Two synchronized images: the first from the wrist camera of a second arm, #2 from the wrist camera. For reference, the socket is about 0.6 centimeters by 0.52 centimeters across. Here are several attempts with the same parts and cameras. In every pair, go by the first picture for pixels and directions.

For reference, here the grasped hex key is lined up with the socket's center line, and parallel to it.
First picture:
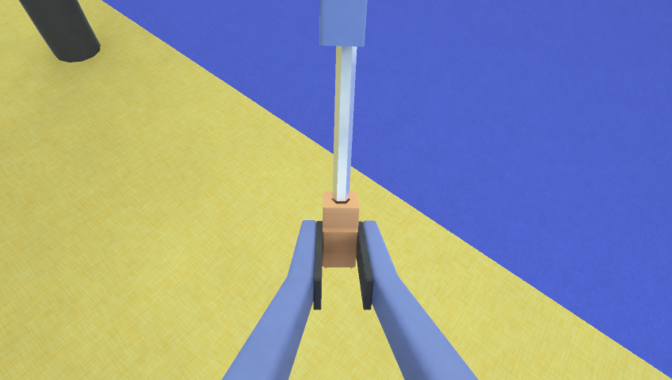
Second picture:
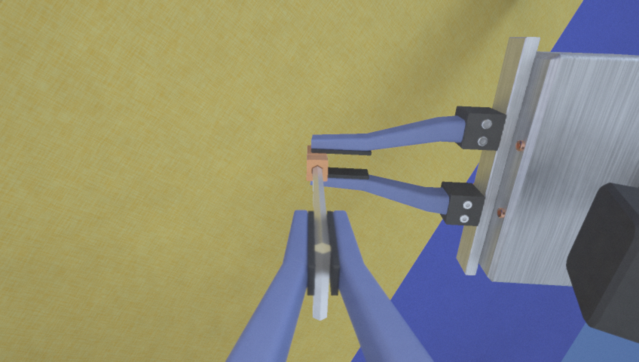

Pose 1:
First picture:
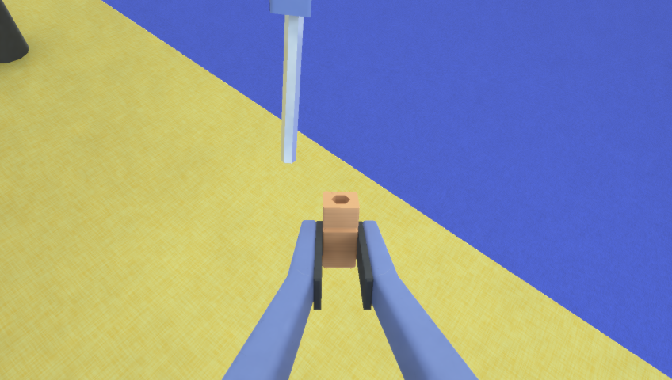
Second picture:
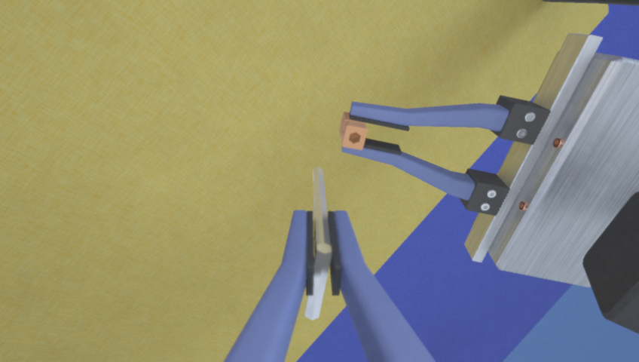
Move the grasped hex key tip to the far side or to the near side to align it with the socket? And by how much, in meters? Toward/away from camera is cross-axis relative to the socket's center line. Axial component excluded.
Near side, 0.015 m

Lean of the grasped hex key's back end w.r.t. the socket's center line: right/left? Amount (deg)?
Right, 4.4°

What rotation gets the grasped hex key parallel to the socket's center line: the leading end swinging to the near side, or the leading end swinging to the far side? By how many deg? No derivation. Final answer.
Near side, 0.7°

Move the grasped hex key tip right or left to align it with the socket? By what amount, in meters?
Right, 0.017 m

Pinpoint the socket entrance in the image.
(340, 199)

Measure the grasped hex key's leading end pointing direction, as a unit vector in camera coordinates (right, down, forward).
[-0.10, 0.88, 0.46]

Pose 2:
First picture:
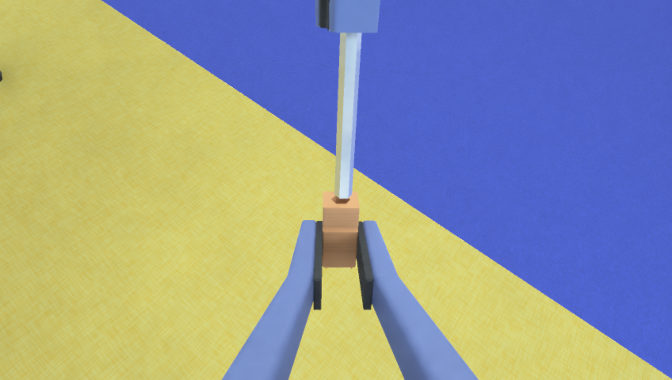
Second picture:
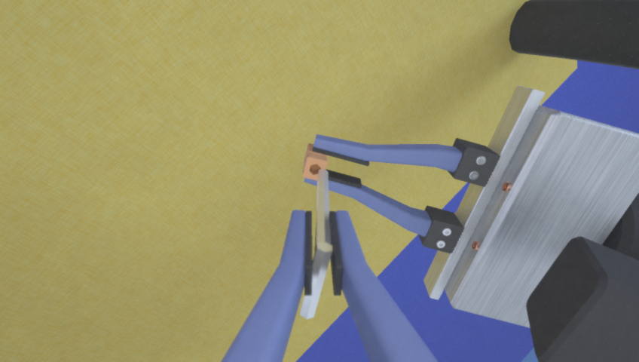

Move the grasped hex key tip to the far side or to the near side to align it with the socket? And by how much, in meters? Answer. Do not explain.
Far side, 0.004 m

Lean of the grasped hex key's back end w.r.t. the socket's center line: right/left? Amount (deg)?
Right, 0.3°

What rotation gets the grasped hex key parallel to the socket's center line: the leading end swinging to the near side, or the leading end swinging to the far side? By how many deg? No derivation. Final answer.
Far side, 1.6°

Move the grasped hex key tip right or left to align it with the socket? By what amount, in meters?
Left, 0.001 m

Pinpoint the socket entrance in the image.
(340, 199)

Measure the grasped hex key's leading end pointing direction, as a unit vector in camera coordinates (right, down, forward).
[-0.03, 0.90, 0.43]

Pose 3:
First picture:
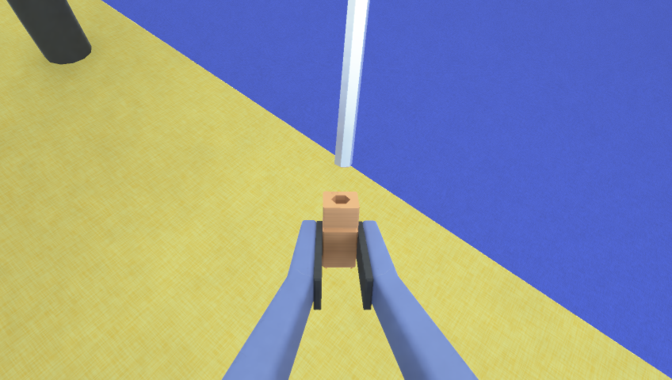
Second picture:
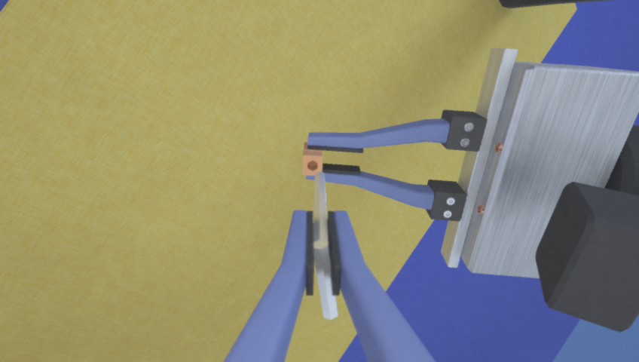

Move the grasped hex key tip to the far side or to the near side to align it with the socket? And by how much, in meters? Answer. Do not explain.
Far side, 0.003 m

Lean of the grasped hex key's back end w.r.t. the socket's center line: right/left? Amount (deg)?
Right, 3.0°

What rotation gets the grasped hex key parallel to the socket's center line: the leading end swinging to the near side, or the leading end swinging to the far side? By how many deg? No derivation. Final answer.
Far side, 1.8°

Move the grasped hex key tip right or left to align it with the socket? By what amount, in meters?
0.000 m

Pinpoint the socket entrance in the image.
(340, 199)

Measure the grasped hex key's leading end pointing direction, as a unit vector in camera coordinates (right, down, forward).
[-0.08, 0.90, 0.43]

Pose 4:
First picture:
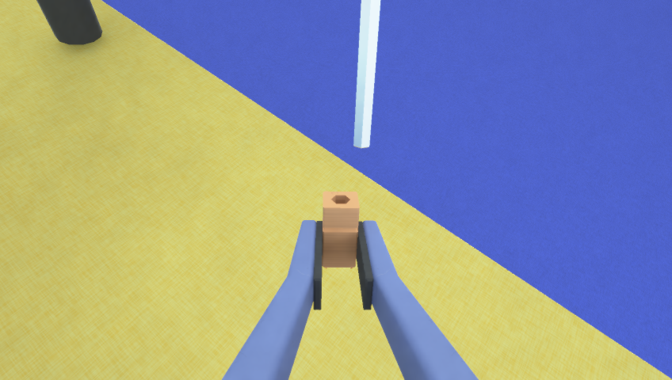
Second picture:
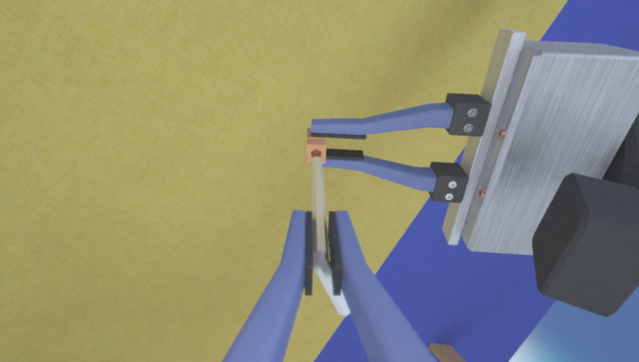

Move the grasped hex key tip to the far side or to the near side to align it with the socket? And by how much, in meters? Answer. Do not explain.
Near side, 0.001 m

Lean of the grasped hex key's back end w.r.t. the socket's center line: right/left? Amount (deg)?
0.0°

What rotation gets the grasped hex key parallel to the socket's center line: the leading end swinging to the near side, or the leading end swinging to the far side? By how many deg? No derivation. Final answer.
0.0°

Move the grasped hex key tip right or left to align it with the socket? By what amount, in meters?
Left, 0.005 m

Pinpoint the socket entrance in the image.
(340, 199)

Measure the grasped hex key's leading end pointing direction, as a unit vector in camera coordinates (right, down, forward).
[-0.03, 0.89, 0.46]

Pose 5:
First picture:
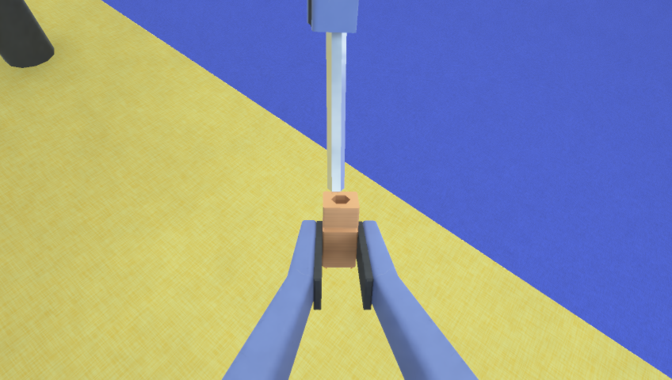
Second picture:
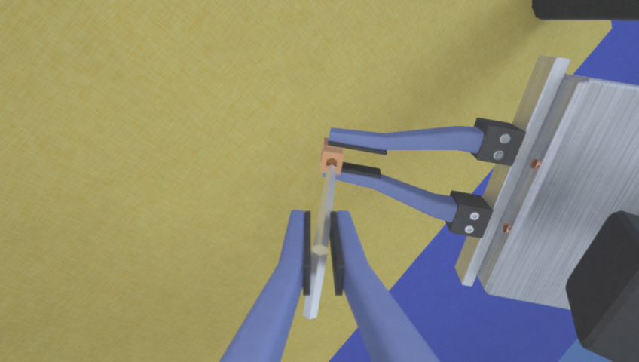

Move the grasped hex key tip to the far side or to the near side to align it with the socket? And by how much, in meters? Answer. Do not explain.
0.000 m

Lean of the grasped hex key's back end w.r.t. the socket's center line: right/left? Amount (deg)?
Left, 1.4°

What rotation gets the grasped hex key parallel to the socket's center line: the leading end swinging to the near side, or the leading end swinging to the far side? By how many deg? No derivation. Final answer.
Far side, 3.4°

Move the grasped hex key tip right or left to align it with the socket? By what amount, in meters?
Right, 0.002 m

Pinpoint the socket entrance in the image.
(340, 199)

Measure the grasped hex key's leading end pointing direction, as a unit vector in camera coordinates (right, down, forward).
[0.00, 0.91, 0.41]
